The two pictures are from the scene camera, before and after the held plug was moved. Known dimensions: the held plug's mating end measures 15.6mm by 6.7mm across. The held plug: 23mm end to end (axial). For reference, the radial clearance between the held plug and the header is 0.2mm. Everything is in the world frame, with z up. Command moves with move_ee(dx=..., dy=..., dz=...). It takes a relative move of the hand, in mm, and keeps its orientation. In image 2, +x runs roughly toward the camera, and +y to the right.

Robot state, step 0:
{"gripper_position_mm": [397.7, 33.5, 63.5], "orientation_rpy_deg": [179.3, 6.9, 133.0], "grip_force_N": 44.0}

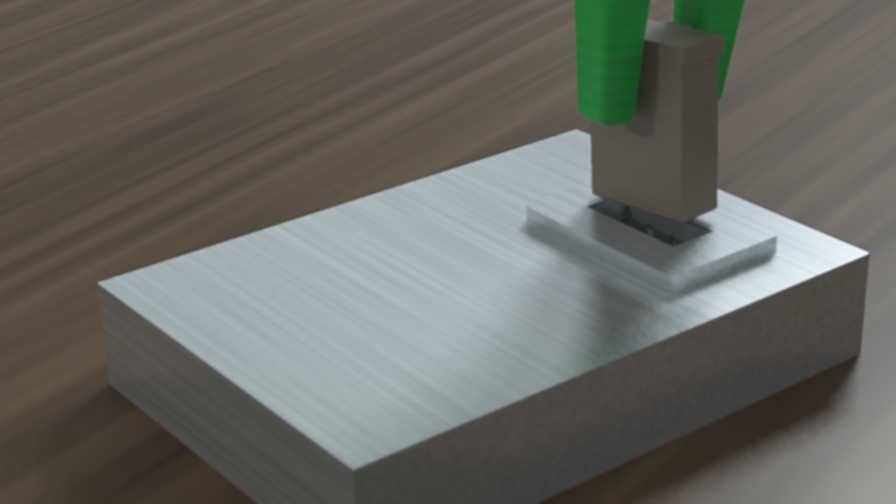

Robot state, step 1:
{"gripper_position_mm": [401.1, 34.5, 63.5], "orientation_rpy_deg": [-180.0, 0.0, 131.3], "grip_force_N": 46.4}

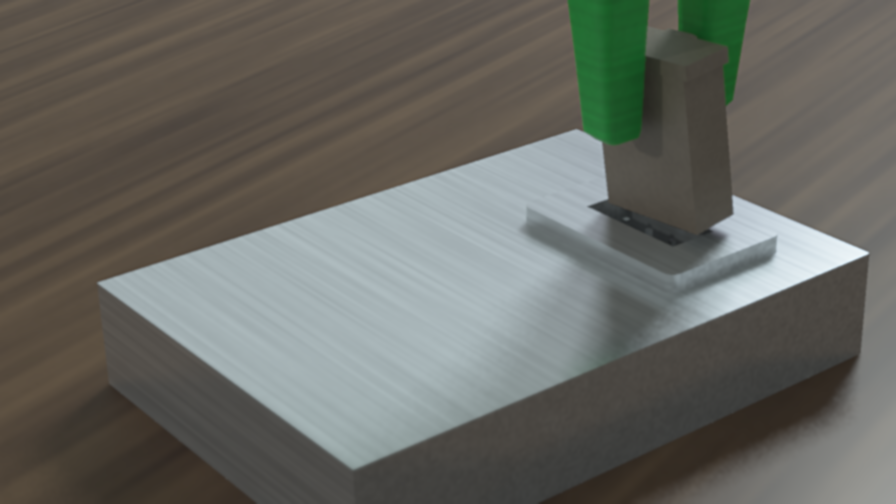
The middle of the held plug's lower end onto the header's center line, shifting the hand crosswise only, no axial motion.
move_ee(dx=0.6, dy=-2.7, dz=0.0)
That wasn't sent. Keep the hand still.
move_ee(dx=0.0, dy=0.0, dz=0.0)
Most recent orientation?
[-180.0, 0.0, 131.3]
